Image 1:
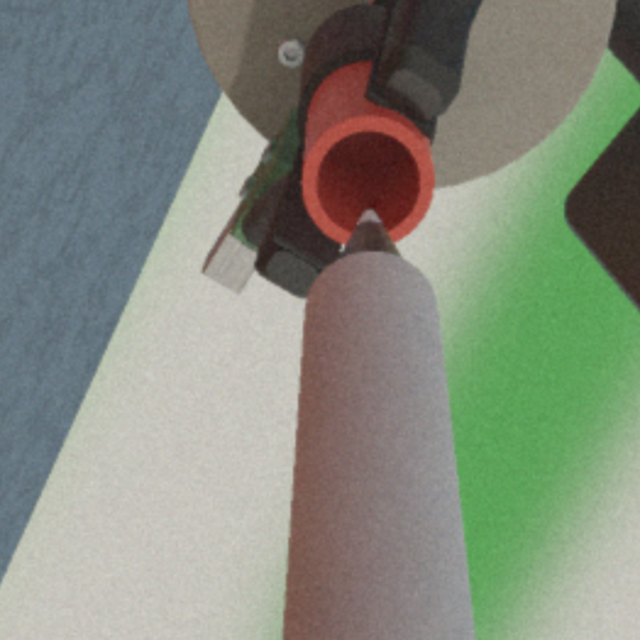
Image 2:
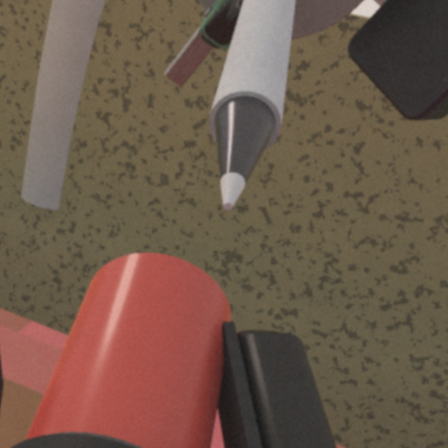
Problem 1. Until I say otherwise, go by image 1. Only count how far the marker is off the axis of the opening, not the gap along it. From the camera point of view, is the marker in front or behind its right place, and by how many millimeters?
In front, 6.4 mm

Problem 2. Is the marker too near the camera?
Yes
